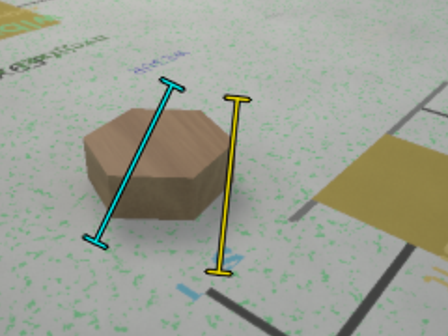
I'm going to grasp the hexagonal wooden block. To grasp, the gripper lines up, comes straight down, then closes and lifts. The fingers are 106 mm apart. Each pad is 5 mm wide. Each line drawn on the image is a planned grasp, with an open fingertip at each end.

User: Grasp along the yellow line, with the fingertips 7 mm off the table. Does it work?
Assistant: No
